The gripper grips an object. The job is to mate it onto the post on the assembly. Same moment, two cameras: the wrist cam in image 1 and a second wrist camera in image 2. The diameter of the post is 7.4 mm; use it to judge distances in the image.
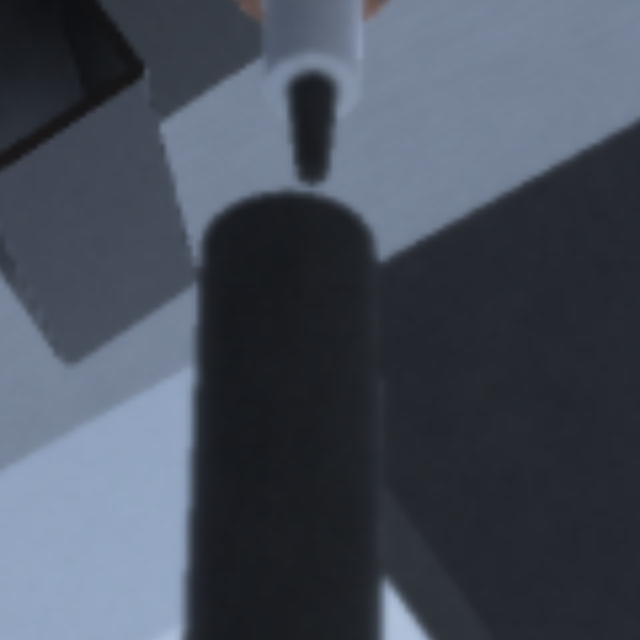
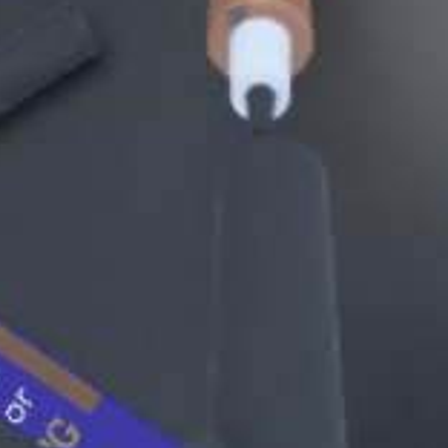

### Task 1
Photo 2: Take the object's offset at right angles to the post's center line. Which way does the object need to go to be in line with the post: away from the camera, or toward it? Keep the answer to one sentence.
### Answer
It needs to go toward the camera.

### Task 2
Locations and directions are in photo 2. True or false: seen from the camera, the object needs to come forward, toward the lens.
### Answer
True

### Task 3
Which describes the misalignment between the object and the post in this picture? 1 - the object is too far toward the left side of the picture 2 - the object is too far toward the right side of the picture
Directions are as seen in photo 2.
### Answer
2

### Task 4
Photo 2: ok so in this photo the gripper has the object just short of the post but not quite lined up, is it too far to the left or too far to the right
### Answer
too far to the right

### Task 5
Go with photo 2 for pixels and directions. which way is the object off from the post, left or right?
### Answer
right
